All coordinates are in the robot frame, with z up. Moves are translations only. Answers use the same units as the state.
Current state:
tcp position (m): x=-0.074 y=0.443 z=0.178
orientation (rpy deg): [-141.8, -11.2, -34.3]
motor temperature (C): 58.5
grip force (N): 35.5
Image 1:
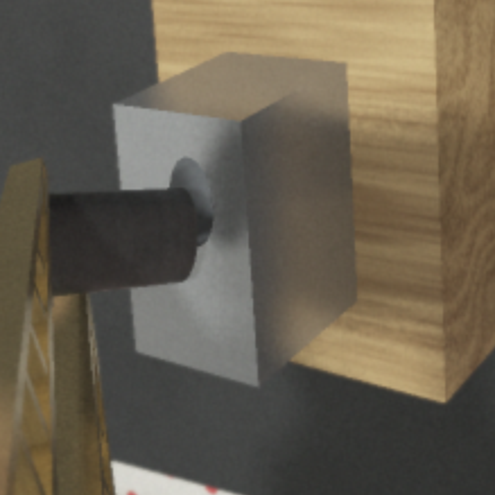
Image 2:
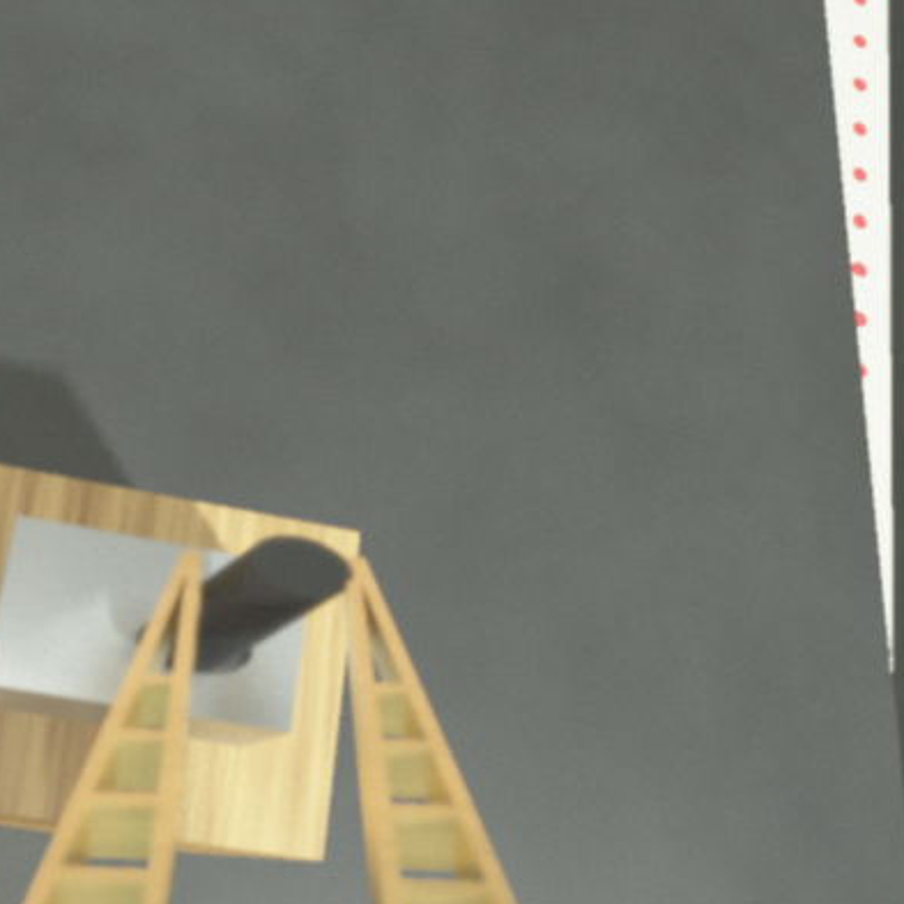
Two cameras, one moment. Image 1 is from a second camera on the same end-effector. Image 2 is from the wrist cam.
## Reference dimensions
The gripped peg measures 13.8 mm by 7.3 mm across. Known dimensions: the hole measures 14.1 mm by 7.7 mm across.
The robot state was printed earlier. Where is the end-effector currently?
x=-0.074 y=0.443 z=0.178
